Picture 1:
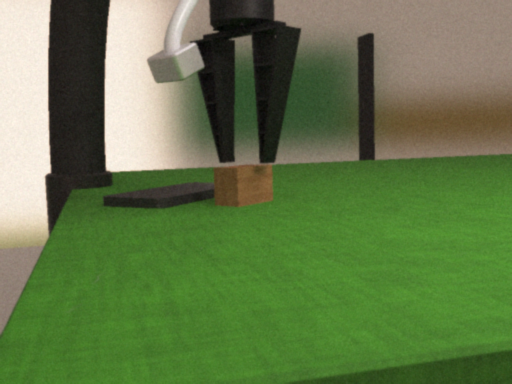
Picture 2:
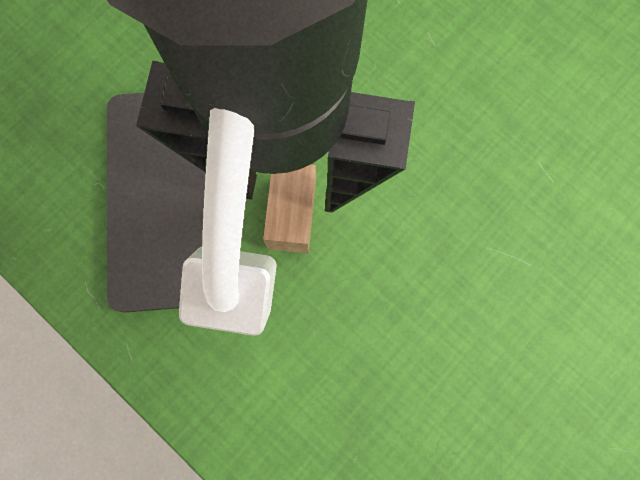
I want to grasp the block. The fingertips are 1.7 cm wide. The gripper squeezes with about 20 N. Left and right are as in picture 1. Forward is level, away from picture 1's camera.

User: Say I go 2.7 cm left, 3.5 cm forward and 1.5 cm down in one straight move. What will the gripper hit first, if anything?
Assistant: The block
